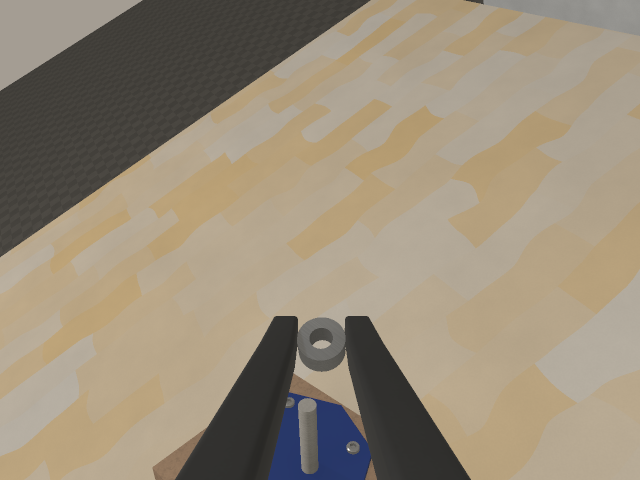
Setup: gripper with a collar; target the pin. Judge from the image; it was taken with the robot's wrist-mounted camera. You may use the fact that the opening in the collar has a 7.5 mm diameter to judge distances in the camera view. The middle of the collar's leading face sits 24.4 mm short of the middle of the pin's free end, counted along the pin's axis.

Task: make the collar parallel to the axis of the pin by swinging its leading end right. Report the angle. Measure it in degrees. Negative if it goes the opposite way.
-2
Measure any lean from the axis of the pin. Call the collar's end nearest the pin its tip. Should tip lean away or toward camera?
toward
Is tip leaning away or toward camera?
away
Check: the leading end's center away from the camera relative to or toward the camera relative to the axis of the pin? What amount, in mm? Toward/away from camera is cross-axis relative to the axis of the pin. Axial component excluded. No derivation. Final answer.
0 mm
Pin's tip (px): [307, 405]
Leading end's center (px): [322, 350]
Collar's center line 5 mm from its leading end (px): [321, 342]
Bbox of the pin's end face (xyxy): [298, 398, 316, 412]
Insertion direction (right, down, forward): [0.02, 0.90, 0.44]
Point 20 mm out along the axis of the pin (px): [305, 360]
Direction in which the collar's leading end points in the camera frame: [0.05, 0.67, 0.74]
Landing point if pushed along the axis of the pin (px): [323, 405]
